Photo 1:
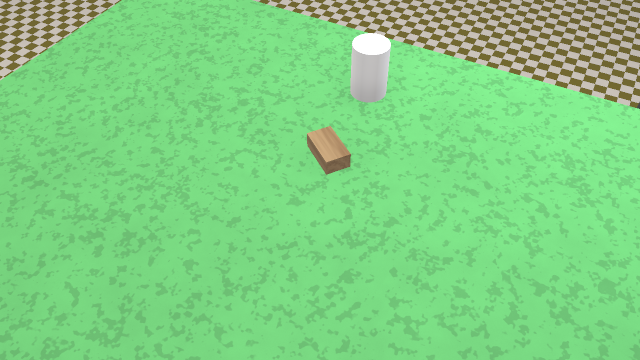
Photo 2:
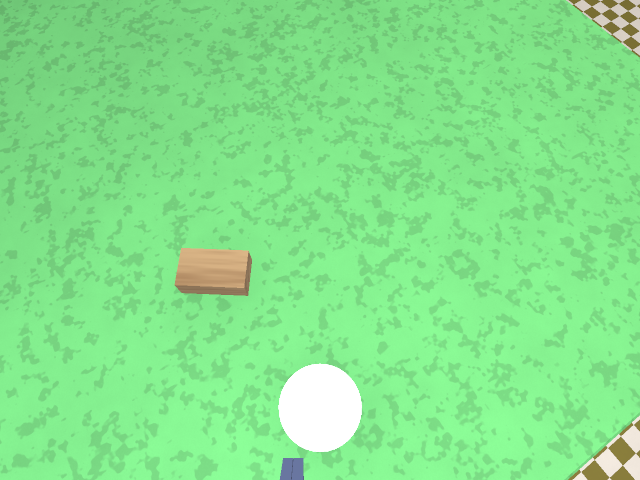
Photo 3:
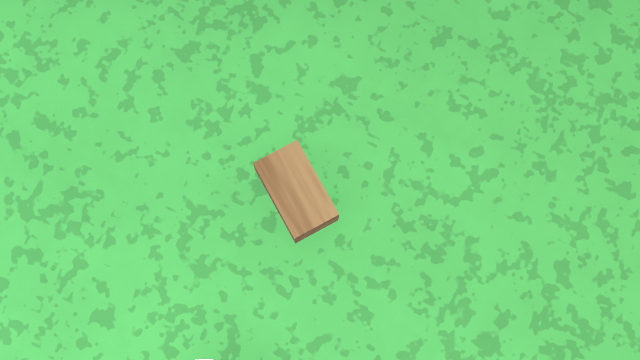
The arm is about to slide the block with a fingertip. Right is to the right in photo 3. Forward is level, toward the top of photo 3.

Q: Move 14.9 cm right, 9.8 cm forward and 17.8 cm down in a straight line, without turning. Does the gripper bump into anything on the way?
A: Yes
